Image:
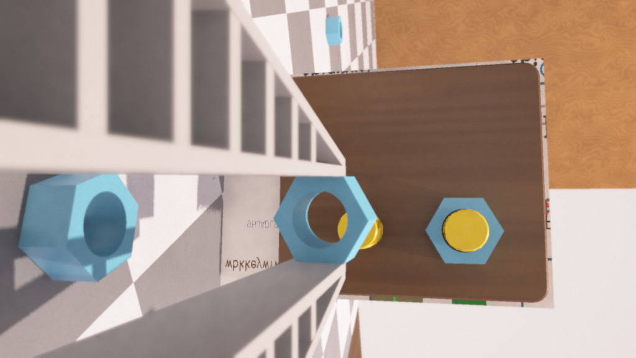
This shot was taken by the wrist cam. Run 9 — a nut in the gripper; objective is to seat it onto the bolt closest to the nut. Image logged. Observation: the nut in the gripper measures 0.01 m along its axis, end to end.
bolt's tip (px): (357, 229)
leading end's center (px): (332, 216)
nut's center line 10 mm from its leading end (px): (319, 219)
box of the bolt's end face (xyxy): [337, 209, 376, 249]
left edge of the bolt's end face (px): (337, 229)
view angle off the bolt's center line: 8 degrees
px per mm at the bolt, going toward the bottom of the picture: 3.5
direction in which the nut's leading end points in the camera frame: [0.31, 0.00, 0.95]
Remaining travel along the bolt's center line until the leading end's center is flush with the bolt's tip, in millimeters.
Unclear when looking along the axis: about 16 to 31 mm. A side view would settle it.
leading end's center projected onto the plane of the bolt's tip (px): (347, 219)
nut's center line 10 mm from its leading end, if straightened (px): (323, 214)
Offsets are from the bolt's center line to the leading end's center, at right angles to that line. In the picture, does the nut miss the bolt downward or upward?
It misses upward in the picture.
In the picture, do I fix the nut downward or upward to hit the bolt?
Fix it downward in the picture.
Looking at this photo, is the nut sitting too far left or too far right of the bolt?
It's sitting too far left.
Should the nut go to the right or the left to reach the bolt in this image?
The right
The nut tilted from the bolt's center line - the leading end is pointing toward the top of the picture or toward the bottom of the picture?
up
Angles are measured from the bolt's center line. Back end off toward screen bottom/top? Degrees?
Toward screen bottom, 6°
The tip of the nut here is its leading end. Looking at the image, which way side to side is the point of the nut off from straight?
Right
